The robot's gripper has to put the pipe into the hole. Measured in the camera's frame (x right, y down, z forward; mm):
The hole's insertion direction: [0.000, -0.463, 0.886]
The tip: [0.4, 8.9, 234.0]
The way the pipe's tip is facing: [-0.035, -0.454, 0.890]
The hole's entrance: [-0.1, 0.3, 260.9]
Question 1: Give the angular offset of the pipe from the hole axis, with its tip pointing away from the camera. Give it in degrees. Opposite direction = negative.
+1
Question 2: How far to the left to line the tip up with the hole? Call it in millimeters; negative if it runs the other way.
+0.5
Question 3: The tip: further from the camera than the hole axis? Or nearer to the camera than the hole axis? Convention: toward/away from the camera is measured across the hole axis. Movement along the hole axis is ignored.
Nearer
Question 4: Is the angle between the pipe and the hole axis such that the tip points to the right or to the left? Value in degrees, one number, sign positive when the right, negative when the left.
-2
